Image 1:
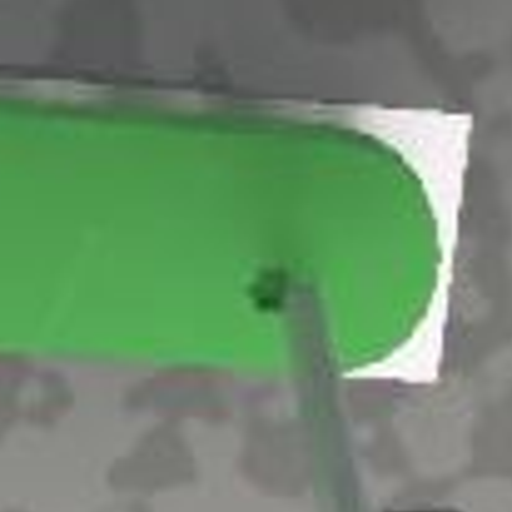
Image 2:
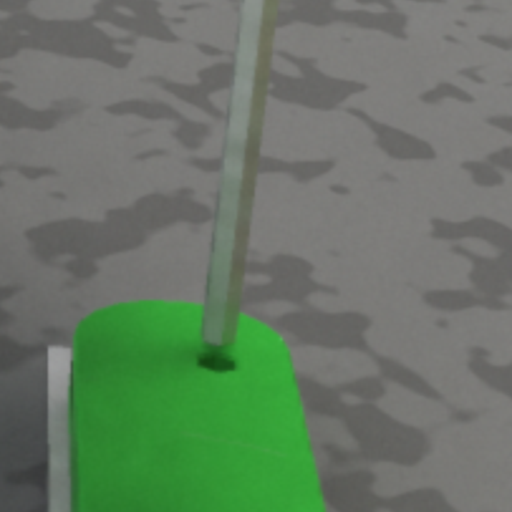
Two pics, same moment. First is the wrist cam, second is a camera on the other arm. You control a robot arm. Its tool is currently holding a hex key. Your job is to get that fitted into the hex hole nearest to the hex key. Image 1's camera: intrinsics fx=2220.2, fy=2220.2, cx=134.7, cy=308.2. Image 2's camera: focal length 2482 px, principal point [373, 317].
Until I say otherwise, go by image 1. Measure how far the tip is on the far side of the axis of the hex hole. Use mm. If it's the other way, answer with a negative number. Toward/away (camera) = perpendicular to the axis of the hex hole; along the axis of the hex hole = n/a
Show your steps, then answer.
Image 1: tip at [301, 299], hex hole at [271, 292]
Image 2: tip at [217, 339], hex hole at [217, 362]
Let g be the gap along the axis, d the offset away from image 1's camera, and s the offset to the right in image 1
s ≈ 2.5 mm
In image 1 it looks 1.0 mm out along the axis: 0.3 g + 0.95 d - 0.02 s = 1.0
In image 2 it looks 2.2 mm out along the axis: 0.91 g + 0.16 d + 0.38 s = 2.2
Solving: g = 1.2 mm, d = 0.7 mm
Answer: 0.7
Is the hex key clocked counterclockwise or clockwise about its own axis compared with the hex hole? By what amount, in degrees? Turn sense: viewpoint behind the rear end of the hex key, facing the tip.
Hard to tell from this view: probably between 5° clockwise and 23° counterclockwise. A closer look or another angle would help.
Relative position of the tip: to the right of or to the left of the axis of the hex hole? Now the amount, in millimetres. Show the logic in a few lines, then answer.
Tip at [301, 299], hex hole at [271, 292]
Gap along the axis ≈ 1.2 mm
Pushed straight in, it lands at [301, 295]
Its miss has a component of 28.3 px right
Scale that way ≈ 11.27 px/mm
Offset = 28.3 / 11.27 = 2.5 mm
Answer: 2.5 mm right
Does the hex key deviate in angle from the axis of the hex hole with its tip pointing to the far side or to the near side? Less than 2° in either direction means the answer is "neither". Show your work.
If it were straight, the hex key would be seen about 18° from end-on
It's seen about 18° from end-on
Its rear end leans 18 - 18 = 0°
Answer: neither
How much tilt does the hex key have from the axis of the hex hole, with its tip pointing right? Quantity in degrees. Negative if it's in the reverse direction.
0
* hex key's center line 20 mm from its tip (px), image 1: [316, 373]
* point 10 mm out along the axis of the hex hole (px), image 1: [277, 327]
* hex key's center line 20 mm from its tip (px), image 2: [241, 149]
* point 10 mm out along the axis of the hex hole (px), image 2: [229, 267]
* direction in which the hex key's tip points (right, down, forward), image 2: [-0.14, 0.91, 0.39]
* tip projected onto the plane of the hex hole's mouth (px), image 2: [216, 350]
